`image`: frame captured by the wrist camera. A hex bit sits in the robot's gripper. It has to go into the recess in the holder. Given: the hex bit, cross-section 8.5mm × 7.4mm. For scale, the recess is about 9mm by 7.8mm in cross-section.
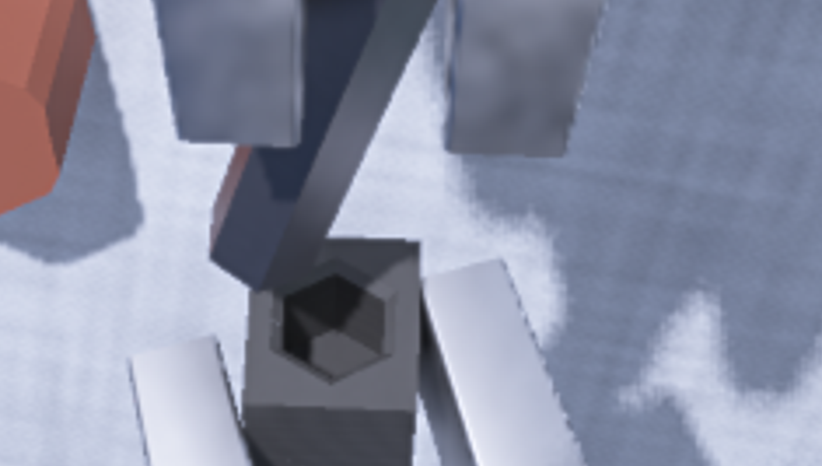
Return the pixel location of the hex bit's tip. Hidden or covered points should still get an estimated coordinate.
(259, 244)

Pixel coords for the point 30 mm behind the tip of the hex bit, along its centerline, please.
(356, 13)

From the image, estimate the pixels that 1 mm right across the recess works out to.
13.2

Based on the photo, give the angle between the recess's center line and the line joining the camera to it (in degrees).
27.5°

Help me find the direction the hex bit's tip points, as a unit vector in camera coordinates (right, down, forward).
[-0.22, 0.53, 0.81]

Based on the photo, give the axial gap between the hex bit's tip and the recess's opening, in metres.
0.0126 m

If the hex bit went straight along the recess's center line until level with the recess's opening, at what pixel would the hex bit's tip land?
(262, 326)

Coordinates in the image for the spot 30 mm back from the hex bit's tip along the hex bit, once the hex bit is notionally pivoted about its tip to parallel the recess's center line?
(250, 5)

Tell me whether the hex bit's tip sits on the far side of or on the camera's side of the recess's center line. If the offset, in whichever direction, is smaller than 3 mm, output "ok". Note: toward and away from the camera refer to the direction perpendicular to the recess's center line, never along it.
ok

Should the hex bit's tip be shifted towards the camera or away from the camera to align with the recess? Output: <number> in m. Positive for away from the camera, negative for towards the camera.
0.0005

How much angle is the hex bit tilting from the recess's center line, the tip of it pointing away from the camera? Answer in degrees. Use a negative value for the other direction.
0.5

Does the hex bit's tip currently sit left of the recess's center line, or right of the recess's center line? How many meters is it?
left, 0.0054 m

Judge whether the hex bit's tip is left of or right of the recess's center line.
left

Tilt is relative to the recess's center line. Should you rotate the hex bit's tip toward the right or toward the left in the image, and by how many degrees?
Toward the right, 12.6°

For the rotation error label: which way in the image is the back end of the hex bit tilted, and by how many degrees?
Right, 12.6°
